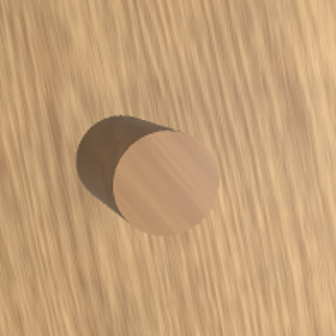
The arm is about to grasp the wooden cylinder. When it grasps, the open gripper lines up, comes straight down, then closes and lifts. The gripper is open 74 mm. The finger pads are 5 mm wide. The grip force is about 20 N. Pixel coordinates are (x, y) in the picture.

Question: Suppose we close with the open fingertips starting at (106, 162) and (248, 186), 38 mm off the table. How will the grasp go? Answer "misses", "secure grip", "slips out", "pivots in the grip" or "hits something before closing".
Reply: hits something before closing
